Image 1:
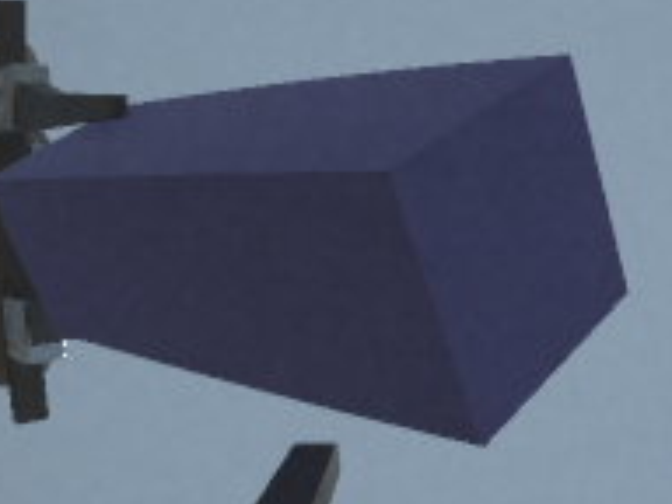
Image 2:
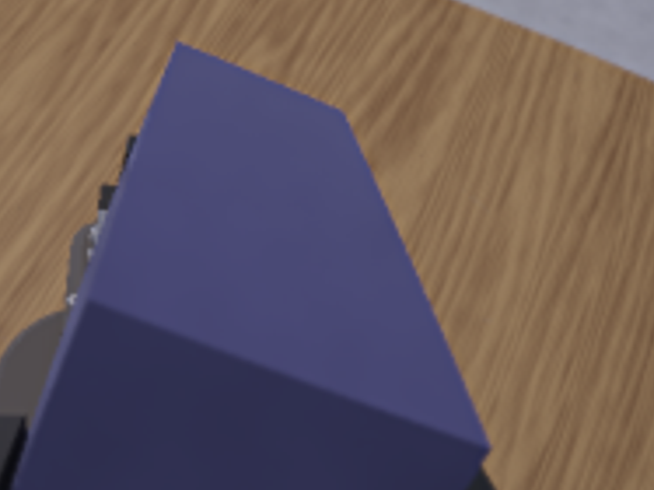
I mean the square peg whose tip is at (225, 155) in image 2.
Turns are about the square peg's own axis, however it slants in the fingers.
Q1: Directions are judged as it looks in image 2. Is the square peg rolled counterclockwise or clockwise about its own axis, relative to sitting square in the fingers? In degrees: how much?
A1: 23° clockwise
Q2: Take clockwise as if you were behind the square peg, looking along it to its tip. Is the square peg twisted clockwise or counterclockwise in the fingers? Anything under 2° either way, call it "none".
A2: clockwise
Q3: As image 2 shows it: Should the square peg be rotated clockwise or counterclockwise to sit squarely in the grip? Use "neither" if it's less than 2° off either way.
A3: counterclockwise
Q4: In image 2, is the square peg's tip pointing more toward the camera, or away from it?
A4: away
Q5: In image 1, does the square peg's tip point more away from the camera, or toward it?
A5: toward
